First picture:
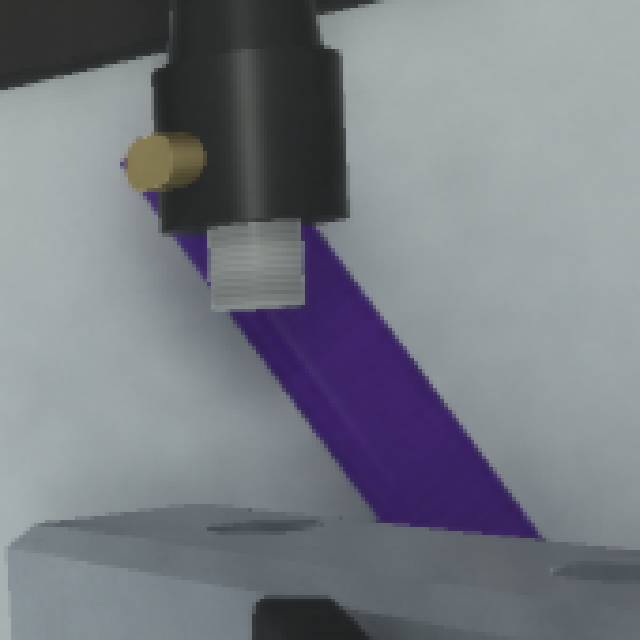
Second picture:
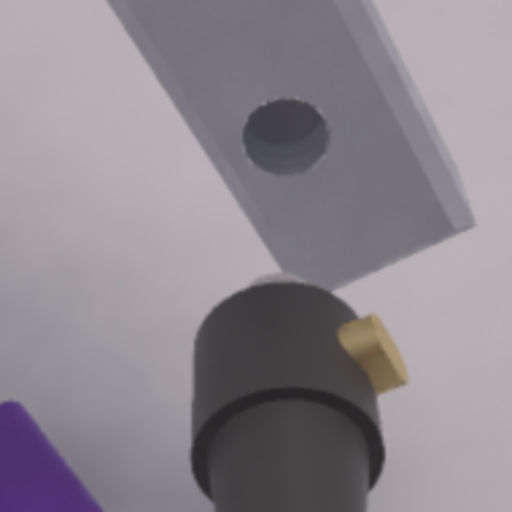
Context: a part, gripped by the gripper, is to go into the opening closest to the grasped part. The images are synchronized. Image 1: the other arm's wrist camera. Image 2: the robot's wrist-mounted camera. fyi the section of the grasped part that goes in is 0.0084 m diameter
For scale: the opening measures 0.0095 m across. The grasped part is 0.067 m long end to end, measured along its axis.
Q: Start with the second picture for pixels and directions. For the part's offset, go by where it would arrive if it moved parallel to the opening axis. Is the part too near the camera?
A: No

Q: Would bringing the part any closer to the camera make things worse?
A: No

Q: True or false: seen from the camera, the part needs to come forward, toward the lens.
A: True

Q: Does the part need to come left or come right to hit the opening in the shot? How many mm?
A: Right, 2.4 mm

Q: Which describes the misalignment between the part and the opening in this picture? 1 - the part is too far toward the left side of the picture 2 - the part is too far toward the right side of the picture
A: 1
